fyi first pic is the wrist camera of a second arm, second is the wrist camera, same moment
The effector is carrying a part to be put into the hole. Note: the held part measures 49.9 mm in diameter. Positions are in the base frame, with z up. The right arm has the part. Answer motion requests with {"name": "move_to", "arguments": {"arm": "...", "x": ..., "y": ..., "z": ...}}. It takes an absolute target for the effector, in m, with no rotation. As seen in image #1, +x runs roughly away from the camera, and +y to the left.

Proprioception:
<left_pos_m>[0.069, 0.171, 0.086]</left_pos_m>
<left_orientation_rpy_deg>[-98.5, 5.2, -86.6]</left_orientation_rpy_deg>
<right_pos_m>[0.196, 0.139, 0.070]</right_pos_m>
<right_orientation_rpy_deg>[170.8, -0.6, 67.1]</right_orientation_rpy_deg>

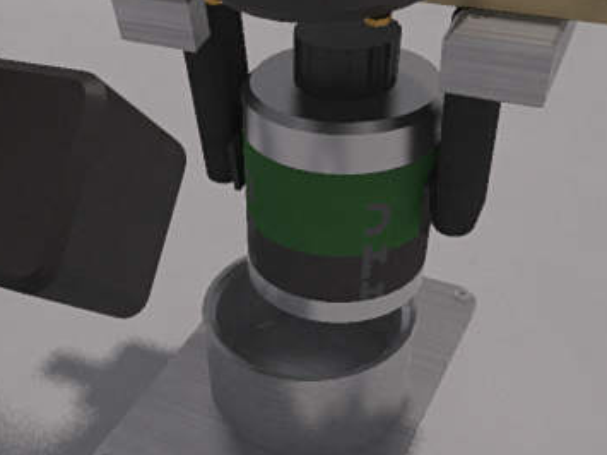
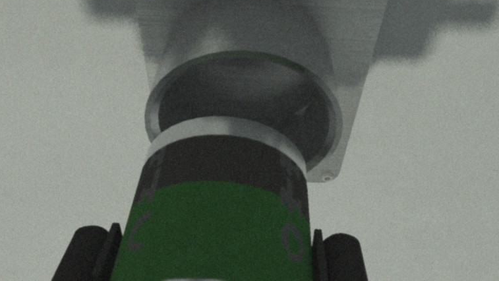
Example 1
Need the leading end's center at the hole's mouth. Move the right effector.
{"name": "move_to", "arguments": {"arm": "right", "x": 0.191, "y": 0.147, "z": 0.062}}
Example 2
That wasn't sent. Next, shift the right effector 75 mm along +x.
{"name": "move_to", "arguments": {"arm": "right", "x": 0.271, "y": 0.139, "z": 0.070}}
